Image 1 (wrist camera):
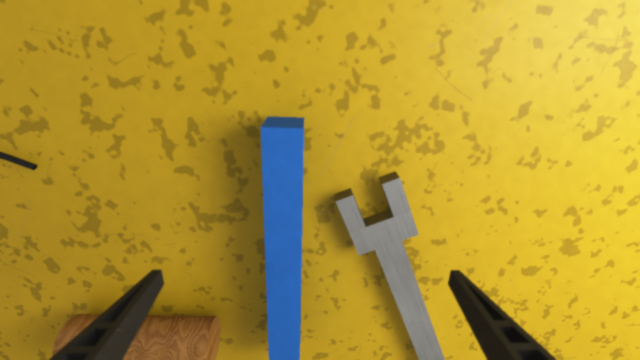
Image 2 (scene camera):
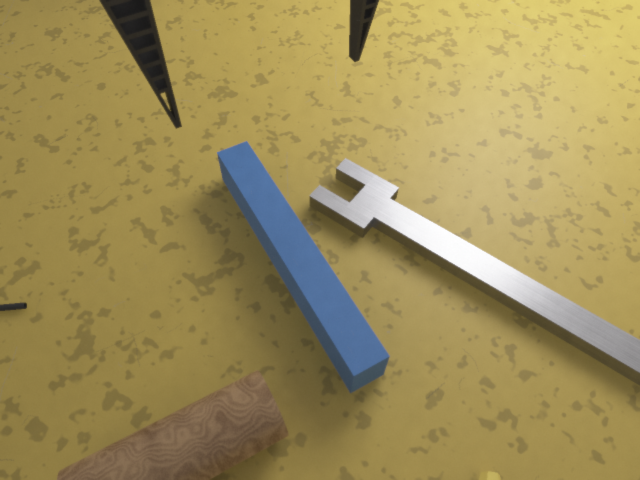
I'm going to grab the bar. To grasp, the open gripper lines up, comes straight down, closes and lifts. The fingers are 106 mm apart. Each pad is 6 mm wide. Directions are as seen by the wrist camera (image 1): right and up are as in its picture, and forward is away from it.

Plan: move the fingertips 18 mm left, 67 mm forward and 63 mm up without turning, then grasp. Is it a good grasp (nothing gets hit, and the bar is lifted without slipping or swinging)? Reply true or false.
true

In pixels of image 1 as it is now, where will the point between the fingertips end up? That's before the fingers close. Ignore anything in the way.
[281, 132]

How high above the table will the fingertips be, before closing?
15 mm
